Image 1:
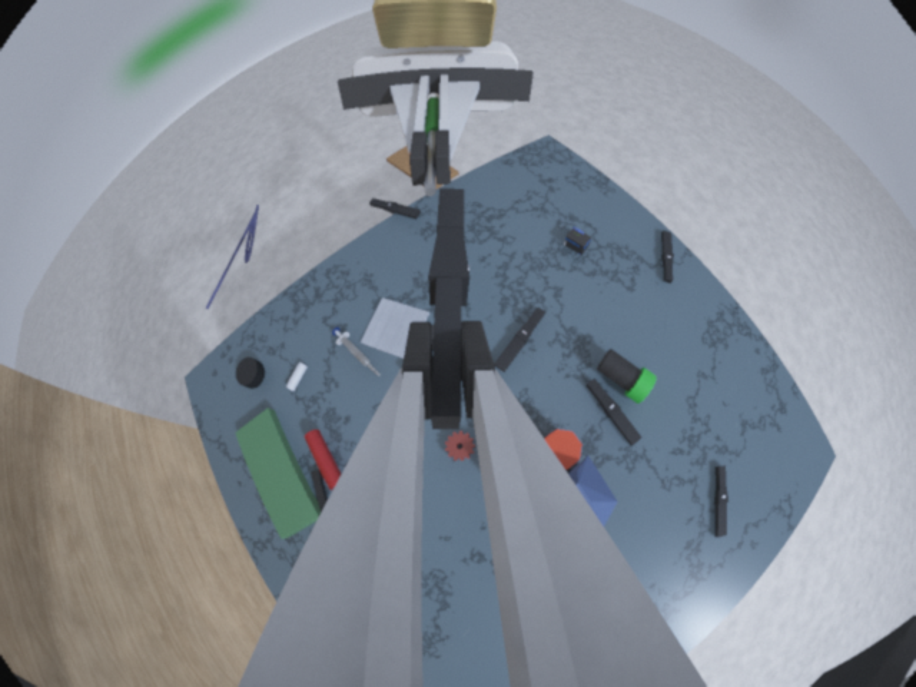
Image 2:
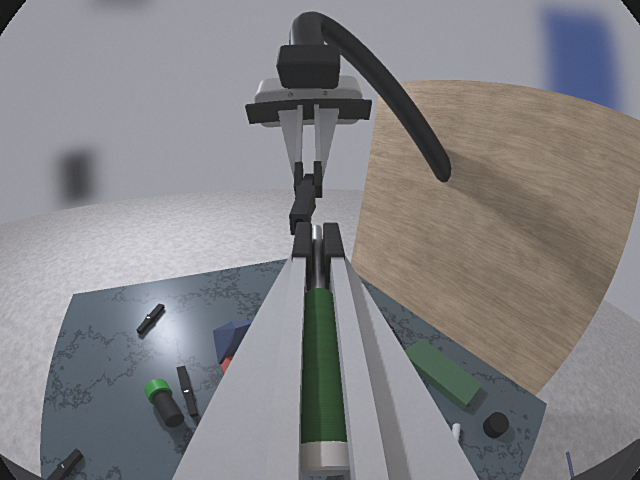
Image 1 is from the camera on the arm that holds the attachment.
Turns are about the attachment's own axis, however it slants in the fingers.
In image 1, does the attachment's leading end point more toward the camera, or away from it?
away

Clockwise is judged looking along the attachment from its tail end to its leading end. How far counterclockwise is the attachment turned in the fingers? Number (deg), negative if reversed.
0

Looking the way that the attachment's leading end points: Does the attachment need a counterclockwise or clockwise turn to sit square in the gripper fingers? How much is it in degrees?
0°
